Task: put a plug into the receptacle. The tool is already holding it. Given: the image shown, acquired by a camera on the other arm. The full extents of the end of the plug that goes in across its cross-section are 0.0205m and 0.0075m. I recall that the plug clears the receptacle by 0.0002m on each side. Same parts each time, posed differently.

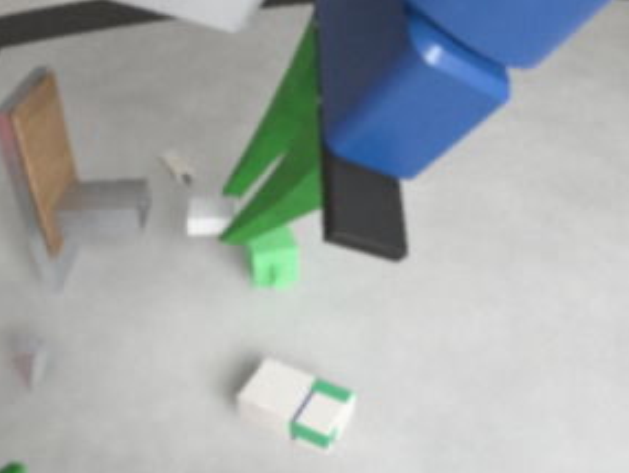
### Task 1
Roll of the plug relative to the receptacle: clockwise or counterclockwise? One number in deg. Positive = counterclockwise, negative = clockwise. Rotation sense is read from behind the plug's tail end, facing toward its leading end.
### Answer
-6

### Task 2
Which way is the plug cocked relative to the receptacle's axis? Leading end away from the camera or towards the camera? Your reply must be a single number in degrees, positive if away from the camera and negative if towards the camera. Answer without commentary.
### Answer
-3

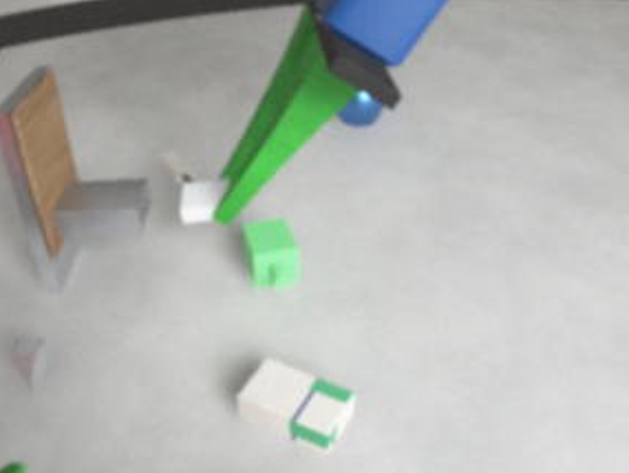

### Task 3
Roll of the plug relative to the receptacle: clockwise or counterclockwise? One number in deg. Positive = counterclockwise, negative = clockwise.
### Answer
4

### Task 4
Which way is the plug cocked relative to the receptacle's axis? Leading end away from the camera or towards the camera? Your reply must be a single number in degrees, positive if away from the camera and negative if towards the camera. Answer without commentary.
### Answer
-2

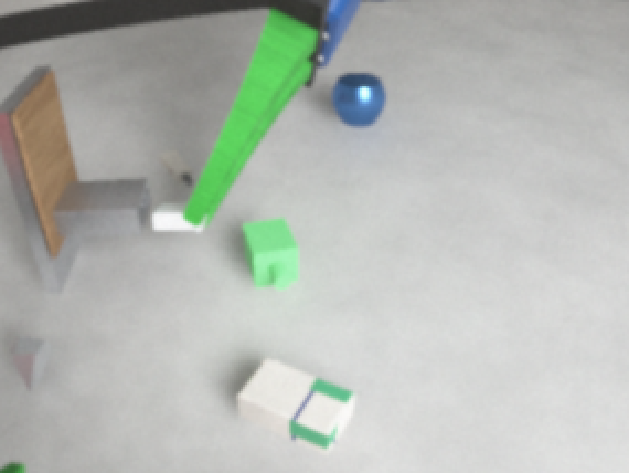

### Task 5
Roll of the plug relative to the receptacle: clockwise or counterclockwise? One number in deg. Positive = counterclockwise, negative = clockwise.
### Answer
-19

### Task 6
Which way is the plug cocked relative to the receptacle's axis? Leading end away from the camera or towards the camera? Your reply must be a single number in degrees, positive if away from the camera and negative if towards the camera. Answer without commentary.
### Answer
0

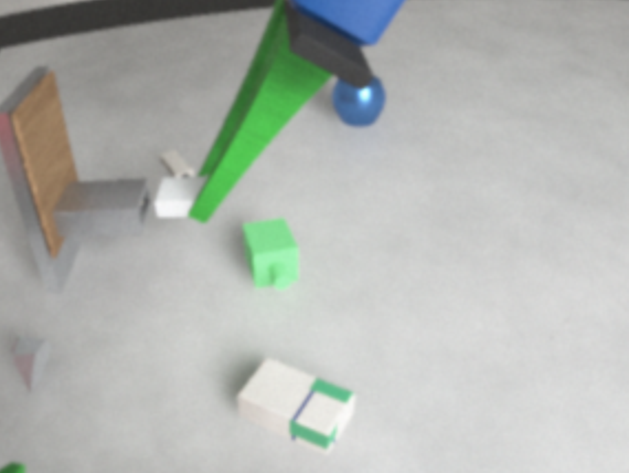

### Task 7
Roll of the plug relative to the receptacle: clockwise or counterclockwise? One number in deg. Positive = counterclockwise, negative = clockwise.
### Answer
0

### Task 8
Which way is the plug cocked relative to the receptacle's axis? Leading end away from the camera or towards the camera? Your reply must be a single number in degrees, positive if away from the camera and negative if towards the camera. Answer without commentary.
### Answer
0

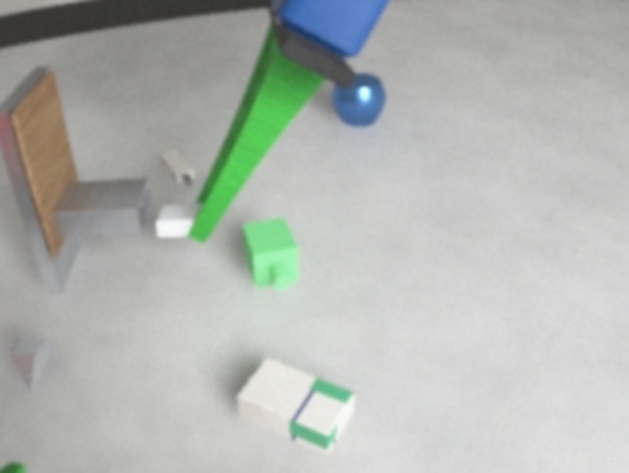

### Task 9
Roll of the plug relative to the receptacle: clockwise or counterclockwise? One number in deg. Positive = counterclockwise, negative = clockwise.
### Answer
-12

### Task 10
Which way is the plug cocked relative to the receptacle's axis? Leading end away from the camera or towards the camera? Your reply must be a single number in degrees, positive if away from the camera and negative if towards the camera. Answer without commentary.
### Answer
-2

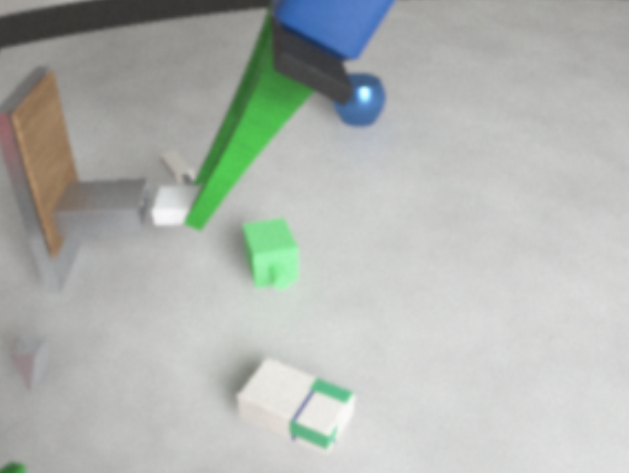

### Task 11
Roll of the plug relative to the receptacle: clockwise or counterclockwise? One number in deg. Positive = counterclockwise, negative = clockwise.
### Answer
0

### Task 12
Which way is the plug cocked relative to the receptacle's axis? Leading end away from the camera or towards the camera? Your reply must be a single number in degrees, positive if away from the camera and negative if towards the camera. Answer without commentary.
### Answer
0
